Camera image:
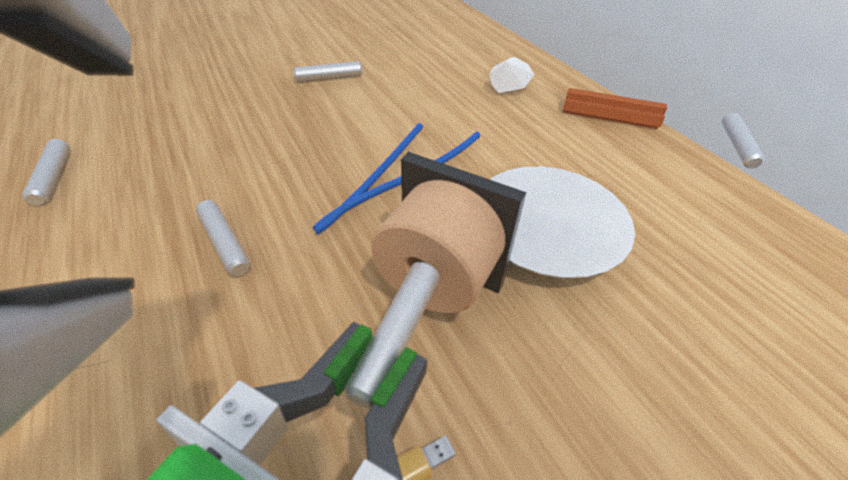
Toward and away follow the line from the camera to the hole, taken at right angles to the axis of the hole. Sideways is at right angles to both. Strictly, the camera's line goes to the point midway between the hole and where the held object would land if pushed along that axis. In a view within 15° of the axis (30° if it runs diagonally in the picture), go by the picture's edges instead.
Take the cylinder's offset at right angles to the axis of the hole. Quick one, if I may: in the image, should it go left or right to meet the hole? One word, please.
left

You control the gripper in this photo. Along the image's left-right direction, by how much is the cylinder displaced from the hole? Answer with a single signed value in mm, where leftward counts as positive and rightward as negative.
-3 mm

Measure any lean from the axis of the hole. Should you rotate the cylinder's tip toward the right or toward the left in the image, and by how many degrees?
Toward the right, 6°

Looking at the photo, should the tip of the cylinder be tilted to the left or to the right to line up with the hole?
To the right.

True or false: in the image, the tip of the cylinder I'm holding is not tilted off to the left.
False

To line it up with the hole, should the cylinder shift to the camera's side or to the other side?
the other side

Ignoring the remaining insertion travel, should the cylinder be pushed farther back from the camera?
Yes.
